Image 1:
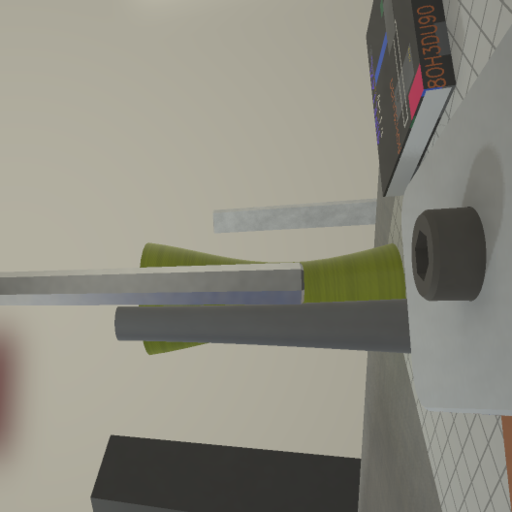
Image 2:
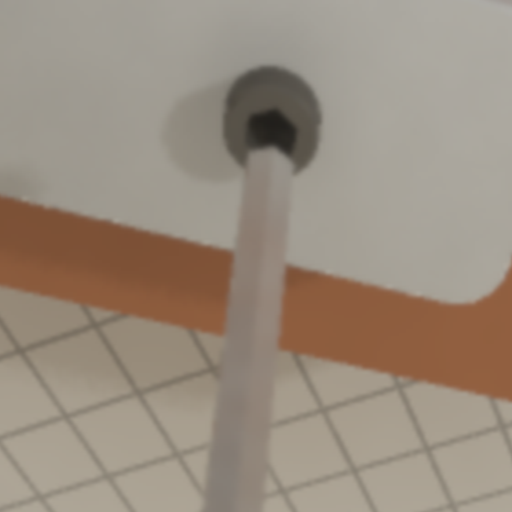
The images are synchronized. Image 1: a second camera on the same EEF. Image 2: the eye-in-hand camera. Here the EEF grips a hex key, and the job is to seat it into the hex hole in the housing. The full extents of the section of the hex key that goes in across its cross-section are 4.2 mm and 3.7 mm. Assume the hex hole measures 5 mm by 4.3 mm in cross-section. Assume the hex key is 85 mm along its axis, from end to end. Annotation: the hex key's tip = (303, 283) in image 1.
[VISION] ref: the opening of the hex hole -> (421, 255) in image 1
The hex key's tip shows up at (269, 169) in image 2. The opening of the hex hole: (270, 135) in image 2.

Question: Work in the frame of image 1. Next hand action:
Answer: Move the hex key 2.3 mm up in the image and 0.5 mm farther from the camera. Then guide it straight in.
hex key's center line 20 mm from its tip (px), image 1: (106, 286)
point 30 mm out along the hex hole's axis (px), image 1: (105, 266)
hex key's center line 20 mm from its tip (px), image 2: (253, 314)
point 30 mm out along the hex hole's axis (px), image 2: (248, 343)
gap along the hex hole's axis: 9.8 mm
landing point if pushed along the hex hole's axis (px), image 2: (275, 108)
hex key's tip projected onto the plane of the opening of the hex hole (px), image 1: (423, 280)
